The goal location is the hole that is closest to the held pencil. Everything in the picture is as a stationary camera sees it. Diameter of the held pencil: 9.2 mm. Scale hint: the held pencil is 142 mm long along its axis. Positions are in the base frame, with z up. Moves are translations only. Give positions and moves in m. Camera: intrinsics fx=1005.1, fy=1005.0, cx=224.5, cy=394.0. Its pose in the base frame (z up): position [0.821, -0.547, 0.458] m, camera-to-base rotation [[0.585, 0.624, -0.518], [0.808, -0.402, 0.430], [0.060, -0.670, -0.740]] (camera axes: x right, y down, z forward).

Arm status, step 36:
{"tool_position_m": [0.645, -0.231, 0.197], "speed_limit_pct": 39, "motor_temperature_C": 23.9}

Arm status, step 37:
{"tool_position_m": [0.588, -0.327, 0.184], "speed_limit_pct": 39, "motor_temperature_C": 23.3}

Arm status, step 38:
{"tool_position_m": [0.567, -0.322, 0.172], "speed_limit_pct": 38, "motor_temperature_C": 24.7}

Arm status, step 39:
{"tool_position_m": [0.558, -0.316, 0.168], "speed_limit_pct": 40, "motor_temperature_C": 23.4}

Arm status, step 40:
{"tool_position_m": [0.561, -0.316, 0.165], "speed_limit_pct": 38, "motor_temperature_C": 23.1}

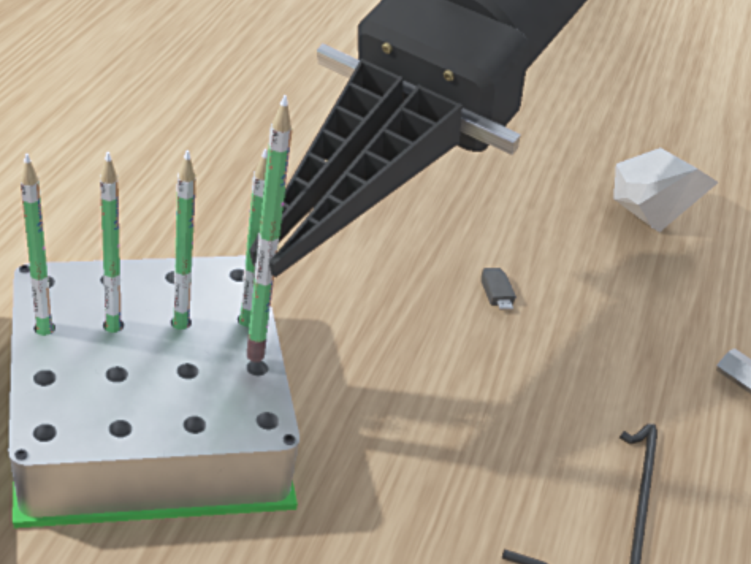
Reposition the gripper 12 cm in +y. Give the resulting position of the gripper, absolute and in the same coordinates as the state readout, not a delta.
[0.561, -0.196, 0.165]
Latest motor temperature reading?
23.1 C
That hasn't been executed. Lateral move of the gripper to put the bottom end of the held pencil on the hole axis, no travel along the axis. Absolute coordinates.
[0.564, -0.317, 0.165]
